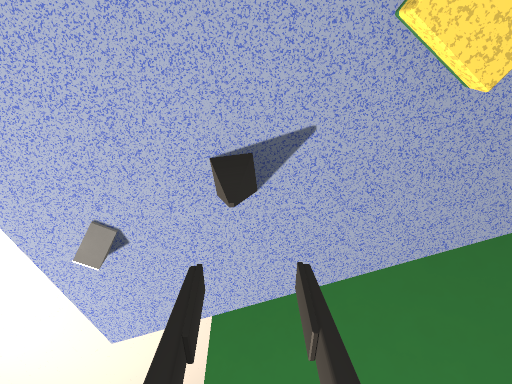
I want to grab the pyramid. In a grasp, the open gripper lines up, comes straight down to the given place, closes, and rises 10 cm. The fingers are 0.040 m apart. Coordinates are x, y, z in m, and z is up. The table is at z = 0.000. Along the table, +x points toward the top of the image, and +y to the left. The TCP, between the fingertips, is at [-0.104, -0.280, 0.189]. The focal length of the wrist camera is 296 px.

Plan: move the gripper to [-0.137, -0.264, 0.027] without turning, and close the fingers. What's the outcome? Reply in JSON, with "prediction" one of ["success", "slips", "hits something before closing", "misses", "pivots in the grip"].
{"prediction": "success"}

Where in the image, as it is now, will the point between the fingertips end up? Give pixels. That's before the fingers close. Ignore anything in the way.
[231, 180]

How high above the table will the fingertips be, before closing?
0.027 m

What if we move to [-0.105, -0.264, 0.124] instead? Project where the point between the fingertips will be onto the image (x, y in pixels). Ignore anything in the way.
[222, 202]

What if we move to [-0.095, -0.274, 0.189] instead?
[234, 260]

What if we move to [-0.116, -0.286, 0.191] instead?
[262, 298]
